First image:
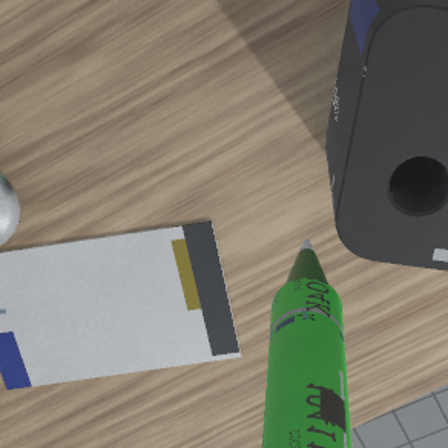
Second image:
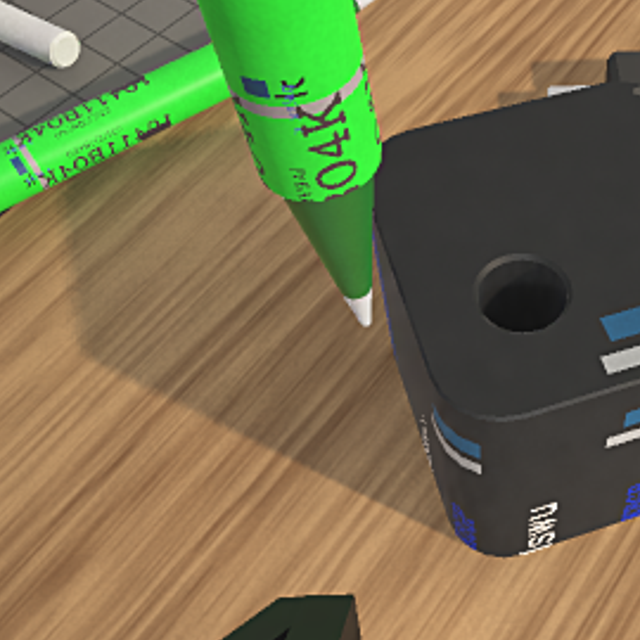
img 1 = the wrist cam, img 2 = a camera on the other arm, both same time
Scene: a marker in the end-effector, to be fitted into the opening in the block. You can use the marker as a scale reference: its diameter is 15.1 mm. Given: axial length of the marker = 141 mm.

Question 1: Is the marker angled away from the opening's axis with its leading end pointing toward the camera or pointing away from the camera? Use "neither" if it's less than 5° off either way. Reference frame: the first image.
neither
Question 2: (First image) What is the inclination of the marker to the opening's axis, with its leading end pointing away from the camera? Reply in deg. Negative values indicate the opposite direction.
2
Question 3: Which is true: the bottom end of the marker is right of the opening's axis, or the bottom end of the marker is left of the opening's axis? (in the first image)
left
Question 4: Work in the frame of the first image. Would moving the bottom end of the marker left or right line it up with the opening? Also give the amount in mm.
right, 30.7 mm
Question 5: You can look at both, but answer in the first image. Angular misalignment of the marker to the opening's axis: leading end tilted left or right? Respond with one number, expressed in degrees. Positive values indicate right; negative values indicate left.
1
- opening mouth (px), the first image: (420, 186)
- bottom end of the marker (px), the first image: (306, 241)
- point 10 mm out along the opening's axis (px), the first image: (425, 201)
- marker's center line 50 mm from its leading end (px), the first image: (306, 347)
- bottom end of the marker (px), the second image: (365, 322)
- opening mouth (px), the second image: (522, 292)
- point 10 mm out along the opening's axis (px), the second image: (522, 256)
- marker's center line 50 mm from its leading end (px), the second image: (290, 51)
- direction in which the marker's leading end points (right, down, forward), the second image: [0.03, 0.57, 0.82]
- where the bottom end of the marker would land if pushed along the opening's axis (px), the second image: (380, 389)
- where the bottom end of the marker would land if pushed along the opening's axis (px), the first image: (304, 209)
